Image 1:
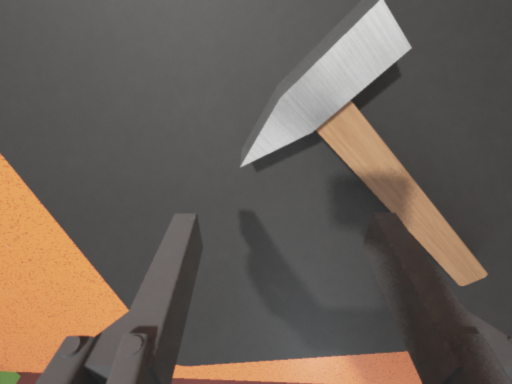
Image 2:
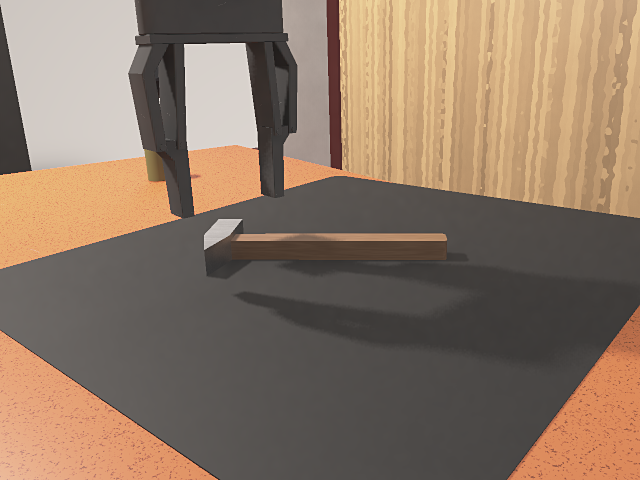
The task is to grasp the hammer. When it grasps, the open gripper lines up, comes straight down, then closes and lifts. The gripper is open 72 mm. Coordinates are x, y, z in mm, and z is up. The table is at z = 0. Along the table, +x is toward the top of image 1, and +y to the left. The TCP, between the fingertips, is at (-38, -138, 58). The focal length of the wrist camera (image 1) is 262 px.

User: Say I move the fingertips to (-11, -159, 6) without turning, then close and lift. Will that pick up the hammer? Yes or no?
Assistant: No

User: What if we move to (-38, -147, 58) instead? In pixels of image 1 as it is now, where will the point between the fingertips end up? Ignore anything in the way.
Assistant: (304, 231)

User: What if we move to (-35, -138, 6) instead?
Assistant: (276, 165)

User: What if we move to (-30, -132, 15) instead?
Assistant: (268, 165)

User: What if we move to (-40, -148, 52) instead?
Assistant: (304, 224)
